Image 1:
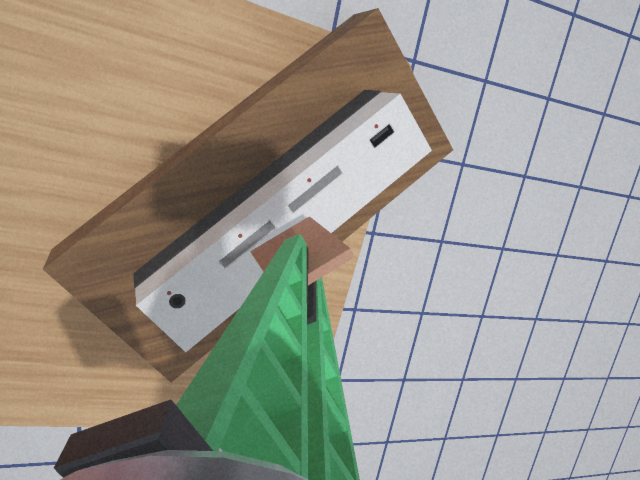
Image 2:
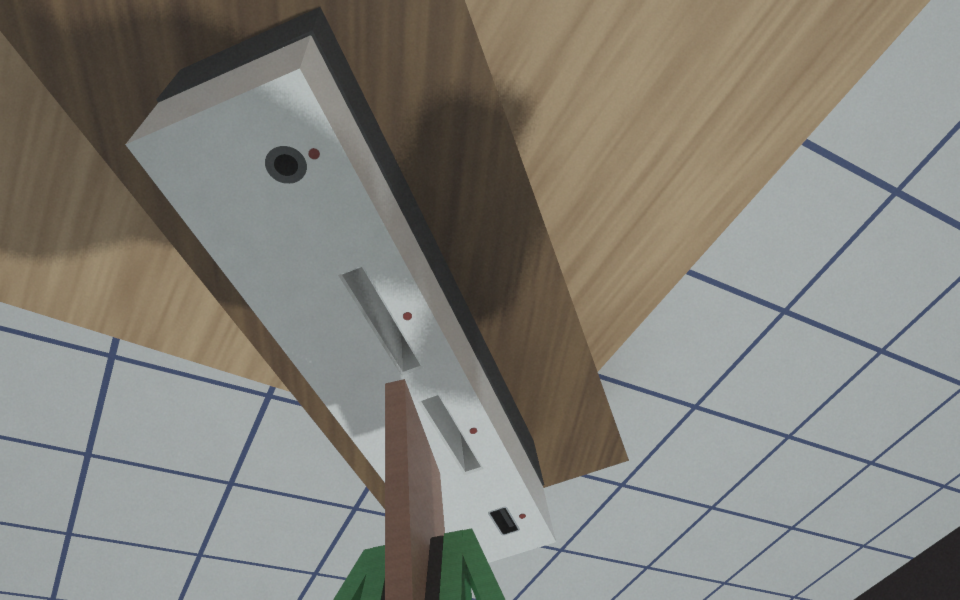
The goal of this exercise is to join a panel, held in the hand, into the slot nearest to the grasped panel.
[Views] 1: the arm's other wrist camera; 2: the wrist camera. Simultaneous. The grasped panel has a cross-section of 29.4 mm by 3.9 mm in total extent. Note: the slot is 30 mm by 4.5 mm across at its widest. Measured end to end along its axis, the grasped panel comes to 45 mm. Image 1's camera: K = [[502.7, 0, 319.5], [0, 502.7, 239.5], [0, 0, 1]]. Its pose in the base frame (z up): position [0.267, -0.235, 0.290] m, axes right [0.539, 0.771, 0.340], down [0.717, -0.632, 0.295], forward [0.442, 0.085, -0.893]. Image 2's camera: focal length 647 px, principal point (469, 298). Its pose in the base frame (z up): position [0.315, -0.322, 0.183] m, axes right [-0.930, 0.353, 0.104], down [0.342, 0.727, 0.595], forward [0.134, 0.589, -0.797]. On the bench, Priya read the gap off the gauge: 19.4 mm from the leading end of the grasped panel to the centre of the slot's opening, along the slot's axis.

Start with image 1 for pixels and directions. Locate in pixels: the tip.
(282, 237)
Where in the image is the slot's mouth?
(247, 244)
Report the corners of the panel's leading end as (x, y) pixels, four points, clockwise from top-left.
(249, 251), (309, 215), (313, 223), (254, 258)
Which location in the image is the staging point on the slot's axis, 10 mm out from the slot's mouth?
(252, 251)
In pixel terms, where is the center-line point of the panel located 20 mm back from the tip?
(295, 252)
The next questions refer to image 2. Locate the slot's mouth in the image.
(383, 324)
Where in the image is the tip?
(414, 430)
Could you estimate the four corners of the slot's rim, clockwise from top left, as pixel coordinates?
(341, 276), (361, 268), (420, 367), (402, 373)
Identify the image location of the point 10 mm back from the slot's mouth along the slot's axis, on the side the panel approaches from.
(383, 355)
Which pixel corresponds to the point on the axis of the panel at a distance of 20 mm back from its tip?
(418, 514)
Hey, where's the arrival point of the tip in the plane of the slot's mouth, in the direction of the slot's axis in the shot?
(411, 366)
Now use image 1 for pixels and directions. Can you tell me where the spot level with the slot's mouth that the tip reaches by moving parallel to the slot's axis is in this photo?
(270, 224)
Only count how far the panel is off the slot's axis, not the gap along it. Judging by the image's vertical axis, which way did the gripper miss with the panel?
Up
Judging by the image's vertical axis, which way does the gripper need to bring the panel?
Down
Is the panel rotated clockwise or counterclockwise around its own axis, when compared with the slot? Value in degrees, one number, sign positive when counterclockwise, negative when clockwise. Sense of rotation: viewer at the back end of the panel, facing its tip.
-9
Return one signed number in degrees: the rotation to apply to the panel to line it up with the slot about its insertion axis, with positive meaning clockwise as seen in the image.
-9
